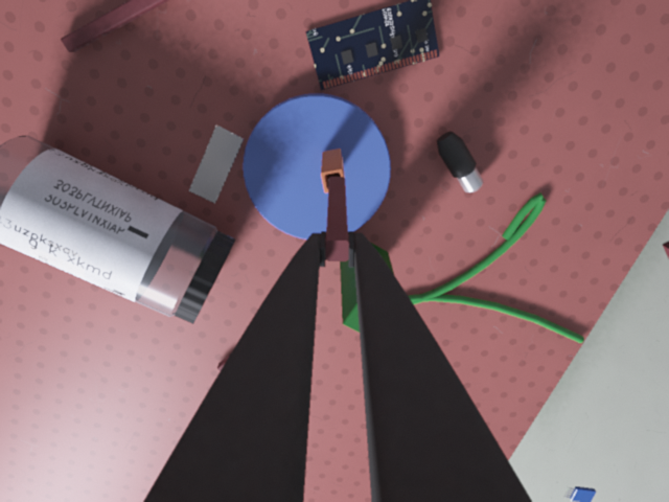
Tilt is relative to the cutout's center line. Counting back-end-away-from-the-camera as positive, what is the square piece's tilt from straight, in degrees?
2 degrees
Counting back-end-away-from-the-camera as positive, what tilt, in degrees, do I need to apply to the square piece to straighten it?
-2 degrees
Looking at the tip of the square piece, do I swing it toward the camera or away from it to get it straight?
Away
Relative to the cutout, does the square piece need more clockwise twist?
No.
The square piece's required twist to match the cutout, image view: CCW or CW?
CCW
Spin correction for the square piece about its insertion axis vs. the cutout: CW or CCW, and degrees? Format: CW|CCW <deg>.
CCW 10
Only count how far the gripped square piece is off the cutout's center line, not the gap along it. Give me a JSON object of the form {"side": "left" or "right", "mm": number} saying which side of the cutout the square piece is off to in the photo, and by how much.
{"side": "right", "mm": 1.7}
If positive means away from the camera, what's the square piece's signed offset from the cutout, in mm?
-1.0 mm
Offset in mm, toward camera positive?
1.0 mm
